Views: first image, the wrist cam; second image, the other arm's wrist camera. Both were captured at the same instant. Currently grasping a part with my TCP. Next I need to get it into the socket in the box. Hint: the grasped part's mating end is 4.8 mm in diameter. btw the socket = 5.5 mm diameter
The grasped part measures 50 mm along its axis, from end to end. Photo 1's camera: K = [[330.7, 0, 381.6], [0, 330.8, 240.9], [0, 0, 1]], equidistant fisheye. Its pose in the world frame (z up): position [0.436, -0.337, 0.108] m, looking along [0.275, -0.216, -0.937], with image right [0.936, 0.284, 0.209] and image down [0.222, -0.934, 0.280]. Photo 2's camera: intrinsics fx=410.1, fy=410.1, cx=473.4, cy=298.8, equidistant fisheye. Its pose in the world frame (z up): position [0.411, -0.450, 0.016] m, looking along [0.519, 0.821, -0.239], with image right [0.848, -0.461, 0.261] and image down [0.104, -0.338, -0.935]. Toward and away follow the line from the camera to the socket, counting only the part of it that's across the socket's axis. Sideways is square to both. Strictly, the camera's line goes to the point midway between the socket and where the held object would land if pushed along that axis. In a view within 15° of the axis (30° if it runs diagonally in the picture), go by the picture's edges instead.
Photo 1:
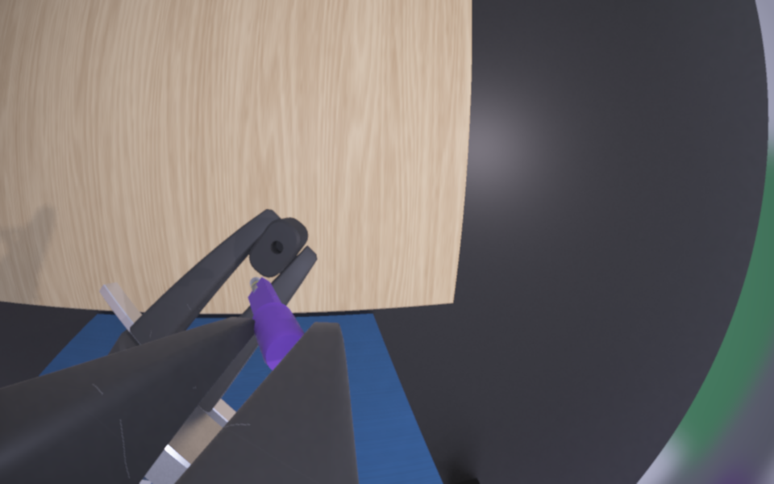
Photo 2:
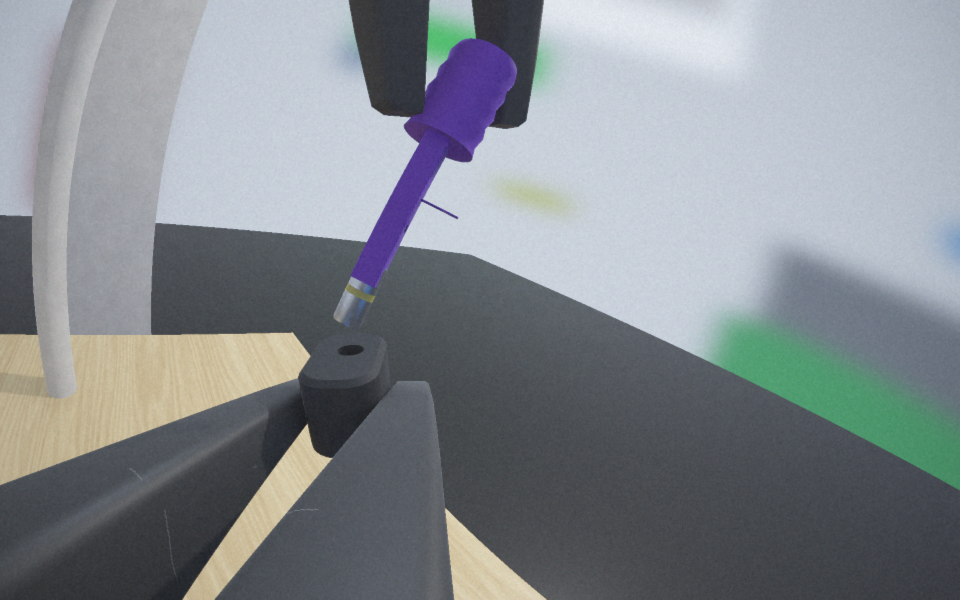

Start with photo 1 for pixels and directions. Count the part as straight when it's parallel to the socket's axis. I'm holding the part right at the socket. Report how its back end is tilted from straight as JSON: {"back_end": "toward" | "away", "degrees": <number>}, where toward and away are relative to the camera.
{"back_end": "toward", "degrees": 23}
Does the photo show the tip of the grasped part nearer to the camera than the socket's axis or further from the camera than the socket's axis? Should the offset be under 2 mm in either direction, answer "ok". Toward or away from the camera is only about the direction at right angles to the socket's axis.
further
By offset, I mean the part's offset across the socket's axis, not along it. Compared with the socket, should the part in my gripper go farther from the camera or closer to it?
It should go closer to the camera.
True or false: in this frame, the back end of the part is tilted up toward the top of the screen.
False
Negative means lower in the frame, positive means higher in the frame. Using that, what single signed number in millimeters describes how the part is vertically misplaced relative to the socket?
-7.6 mm
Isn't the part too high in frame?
No
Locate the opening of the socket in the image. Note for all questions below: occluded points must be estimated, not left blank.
[276, 247]
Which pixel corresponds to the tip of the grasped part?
[255, 282]
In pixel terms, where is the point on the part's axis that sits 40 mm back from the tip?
[279, 335]
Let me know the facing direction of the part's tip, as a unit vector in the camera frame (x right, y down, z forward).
[-0.49, -0.24, 0.84]
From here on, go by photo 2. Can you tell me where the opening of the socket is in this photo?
[350, 350]
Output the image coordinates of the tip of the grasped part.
[346, 322]
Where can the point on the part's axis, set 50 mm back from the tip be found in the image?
[485, 61]
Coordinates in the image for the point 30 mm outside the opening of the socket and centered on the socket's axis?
[339, 194]
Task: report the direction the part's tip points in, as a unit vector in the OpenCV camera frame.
[-0.45, 0.90, 0.00]
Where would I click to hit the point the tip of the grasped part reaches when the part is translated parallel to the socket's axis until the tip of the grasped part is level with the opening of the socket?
[352, 379]
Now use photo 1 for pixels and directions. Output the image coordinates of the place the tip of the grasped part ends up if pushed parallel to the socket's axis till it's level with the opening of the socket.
[264, 276]
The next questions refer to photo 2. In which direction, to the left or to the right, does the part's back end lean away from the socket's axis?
right
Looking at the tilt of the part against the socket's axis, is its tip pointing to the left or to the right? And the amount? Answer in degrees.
left, 30°
